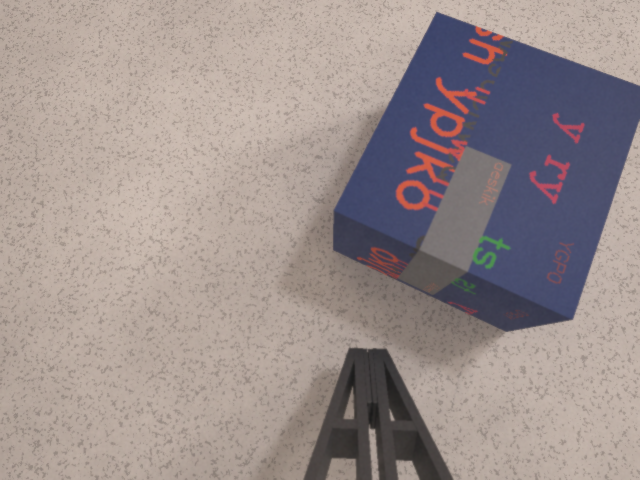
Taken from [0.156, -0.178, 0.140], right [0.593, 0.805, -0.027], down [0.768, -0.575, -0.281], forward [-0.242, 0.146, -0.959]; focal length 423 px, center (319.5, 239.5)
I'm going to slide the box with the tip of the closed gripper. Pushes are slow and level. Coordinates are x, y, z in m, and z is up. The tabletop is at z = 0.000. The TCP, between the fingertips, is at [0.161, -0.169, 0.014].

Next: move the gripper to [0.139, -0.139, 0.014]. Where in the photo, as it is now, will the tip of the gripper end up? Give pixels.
[400, 240]

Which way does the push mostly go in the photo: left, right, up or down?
up

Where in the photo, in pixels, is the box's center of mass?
[473, 179]

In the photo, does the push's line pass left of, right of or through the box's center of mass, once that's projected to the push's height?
Left of it

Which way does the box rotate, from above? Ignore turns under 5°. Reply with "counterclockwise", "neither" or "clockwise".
clockwise
